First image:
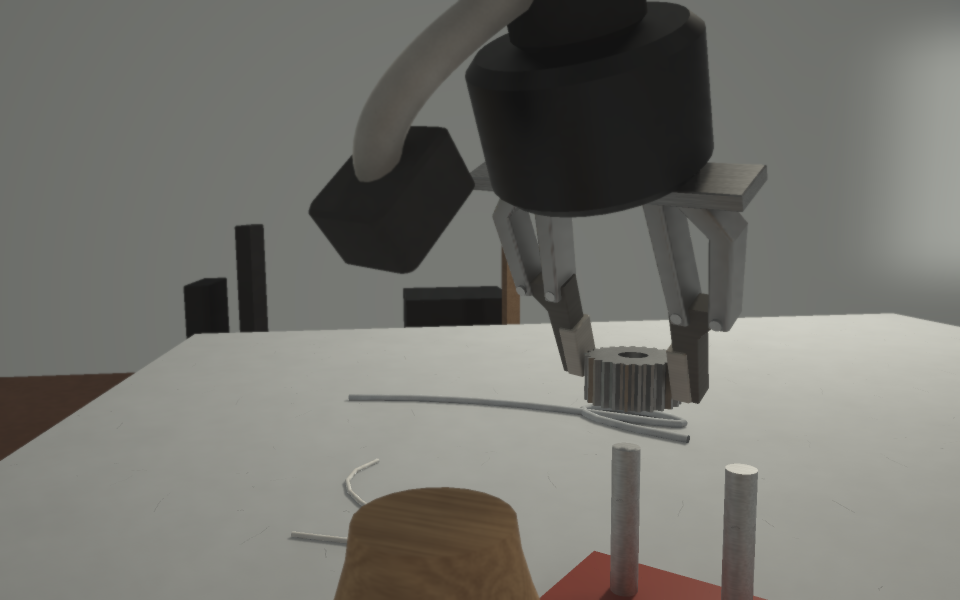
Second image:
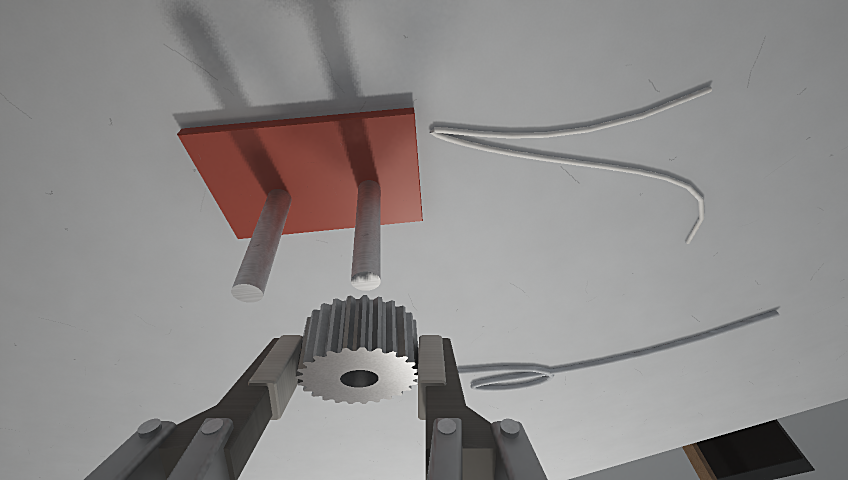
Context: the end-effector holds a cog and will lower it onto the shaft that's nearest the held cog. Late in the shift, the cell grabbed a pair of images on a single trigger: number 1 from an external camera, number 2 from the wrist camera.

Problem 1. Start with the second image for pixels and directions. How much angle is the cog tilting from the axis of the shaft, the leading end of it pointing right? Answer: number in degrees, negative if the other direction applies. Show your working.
Leading end at [362, 328]
10 mm back along its center line: [360, 353]
If it were straight, that would be at [361, 353]
The difference has a component of 0.2 px left
At about 2.83 px/mm, that's 0.2 / 2.83 = 0.1 mm
Its tail end leans asin(0.1 / 10) = 1° that way, so its leading end points right
Answer: +1
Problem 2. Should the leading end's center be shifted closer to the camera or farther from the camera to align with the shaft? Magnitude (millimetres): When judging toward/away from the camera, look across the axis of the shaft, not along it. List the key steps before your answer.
The second image: leading end at [362, 328], shaft at [365, 281]
The first image: leading end at [632, 399], shaft at [626, 447]
Let g be the gap along the axis, d the offset away from the second image's camera, and s the offset to the right in the second image
s ≈ -0.6 mm
In the second image it looks 17.9 mm out along the axis: 0.77 g + 0.64 d = 17.9
In the first image it looks 2.2 mm across the axis (right is positive): 0.57 d - 0.82 s = 2.2
Solving: g = 20.8 mm, d = 3.0 mm
Answer: closer, 3.0 mm
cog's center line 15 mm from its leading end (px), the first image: [632, 365]
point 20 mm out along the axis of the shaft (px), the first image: [626, 402]
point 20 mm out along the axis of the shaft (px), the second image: [364, 322]
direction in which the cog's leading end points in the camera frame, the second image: [-0.08, -0.69, 0.72]
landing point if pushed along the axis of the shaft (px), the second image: [364, 285]
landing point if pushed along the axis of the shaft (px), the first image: [631, 445]
